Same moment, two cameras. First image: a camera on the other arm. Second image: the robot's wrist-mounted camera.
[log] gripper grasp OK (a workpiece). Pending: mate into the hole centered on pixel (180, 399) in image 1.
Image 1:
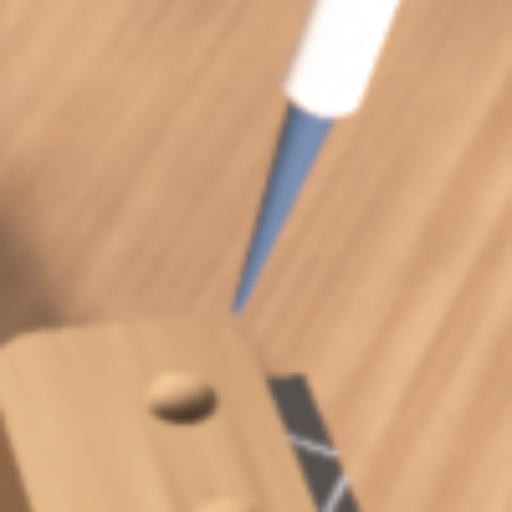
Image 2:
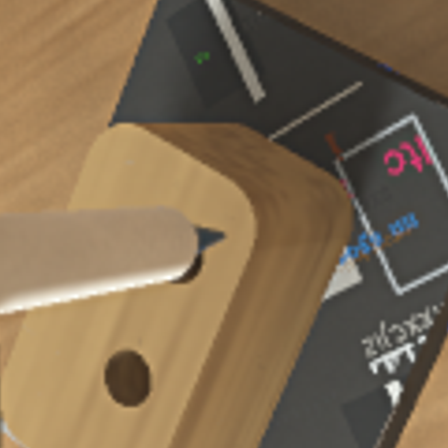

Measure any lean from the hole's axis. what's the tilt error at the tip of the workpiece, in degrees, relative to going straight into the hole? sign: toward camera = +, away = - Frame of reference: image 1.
+14.8°
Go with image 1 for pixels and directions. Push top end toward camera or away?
toward
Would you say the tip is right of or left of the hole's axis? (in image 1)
Right
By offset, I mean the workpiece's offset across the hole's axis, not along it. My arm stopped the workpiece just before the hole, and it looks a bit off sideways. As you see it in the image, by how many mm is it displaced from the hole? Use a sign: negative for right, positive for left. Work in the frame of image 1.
-4 mm
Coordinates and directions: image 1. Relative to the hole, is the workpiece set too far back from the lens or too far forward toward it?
Too far back from the lens, 9 mm.
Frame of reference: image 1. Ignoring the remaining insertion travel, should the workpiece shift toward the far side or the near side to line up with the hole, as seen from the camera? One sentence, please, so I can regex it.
It should shift toward the near side.
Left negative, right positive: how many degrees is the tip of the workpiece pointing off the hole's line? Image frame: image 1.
-10.4°
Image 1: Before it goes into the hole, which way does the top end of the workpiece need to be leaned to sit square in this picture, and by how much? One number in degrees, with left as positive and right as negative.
10.4°
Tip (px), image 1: (235, 313)
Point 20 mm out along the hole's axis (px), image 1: (202, 252)
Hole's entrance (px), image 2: (178, 254)
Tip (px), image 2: (221, 235)
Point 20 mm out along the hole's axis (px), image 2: (85, 266)
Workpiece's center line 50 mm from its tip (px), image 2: (89, 252)
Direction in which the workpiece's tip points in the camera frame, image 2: [0.34, 0.04, 0.94]
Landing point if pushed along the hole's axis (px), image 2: (241, 233)
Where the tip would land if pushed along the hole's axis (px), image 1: (230, 346)
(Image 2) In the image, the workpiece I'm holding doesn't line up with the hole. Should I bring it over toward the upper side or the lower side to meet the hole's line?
lower
